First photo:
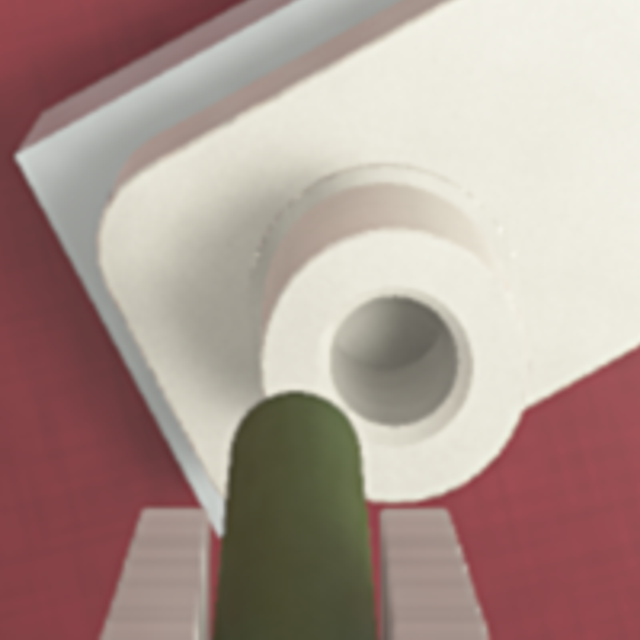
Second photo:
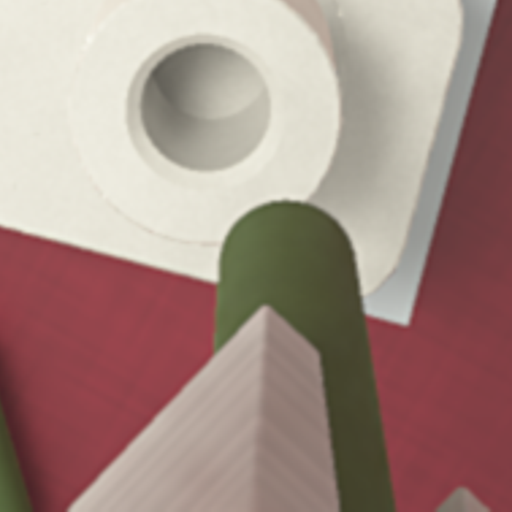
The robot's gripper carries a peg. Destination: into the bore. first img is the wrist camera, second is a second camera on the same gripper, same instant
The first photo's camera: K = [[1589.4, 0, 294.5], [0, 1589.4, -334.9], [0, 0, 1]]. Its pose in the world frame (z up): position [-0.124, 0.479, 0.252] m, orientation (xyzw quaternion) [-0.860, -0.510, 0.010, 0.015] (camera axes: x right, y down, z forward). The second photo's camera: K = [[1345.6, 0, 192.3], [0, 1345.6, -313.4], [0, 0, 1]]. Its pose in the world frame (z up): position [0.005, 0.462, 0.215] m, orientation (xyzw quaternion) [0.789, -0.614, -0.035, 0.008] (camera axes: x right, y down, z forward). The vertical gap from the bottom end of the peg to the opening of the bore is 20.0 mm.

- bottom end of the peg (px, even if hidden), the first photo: [295, 450]
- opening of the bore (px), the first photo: [394, 366]
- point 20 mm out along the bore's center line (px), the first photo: [406, 443]
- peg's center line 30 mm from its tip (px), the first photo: [295, 610]
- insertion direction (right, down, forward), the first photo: [0.00, 0.04, 1.00]
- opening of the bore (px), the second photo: [204, 112]
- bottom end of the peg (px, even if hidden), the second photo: [287, 259]
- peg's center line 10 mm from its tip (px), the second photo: [289, 310]
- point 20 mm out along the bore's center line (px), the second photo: [197, 186]
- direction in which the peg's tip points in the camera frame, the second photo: [0.04, -0.06, 1.00]
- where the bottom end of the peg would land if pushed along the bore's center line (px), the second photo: [282, 176]
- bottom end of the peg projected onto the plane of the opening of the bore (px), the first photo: [295, 372]
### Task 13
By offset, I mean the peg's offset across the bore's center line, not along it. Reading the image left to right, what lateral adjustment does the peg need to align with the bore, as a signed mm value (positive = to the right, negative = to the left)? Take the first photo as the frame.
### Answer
+11.6 mm
